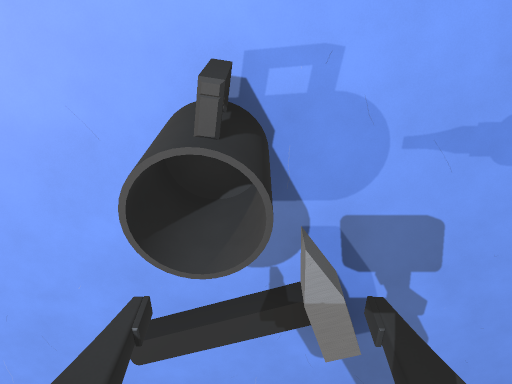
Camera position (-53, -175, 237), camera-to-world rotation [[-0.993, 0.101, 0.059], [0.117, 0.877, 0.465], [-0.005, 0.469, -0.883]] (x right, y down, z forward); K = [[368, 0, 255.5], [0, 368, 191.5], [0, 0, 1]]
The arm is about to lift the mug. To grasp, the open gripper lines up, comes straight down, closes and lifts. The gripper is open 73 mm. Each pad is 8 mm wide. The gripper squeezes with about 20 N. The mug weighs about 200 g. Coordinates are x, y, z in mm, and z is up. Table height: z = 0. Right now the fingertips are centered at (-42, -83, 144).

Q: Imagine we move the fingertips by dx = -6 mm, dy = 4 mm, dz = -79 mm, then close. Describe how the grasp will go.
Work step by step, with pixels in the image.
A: Open fingertips: (202, 199) and (338, 199)
Their height above the table: 65 mm
Way in: clear.
The fingers overlap it by 21 mm from their tips.
Width at the pads: 3 mm
Once gripped, the pads press on it head-on.
Weight: about 200 g
Center of mass: (209, 167), 35 mm horizontally from the middle of where it's gripped
The pads can hold that.
Answer: It's held firmly, and lifts cleanly.

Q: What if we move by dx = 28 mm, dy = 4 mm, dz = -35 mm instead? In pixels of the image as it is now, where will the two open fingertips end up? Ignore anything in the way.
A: (110, 256) and (278, 256)
